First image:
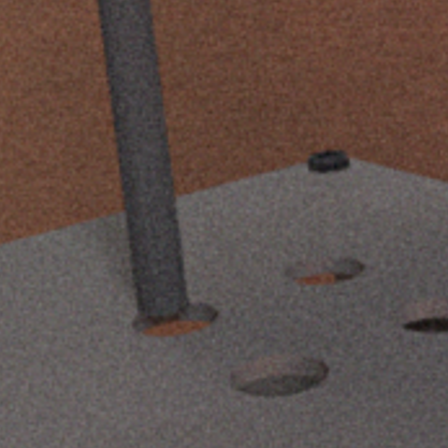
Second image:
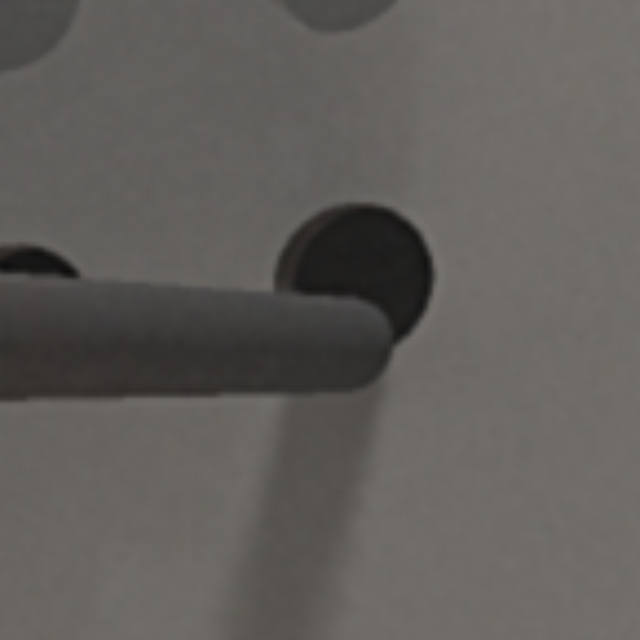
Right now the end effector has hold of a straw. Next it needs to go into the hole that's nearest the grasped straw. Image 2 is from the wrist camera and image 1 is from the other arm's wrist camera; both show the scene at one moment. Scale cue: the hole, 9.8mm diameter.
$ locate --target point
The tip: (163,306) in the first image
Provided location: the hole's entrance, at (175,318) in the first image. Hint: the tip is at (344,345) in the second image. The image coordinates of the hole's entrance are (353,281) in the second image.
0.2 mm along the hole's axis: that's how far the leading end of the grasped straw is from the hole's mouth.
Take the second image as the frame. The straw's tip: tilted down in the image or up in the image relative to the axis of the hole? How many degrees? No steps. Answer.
1° up
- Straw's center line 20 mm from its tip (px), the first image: (141,136)
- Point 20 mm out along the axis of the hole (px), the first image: (155,144)
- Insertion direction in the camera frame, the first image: [0.10, 0.98, 0.15]
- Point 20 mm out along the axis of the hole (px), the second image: (139,255)
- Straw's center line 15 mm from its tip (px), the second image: (191,341)
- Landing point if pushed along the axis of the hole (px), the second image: (346,345)
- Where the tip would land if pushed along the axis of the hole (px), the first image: (163,308)
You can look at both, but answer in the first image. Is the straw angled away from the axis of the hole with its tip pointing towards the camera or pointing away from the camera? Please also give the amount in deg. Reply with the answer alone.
1° towards
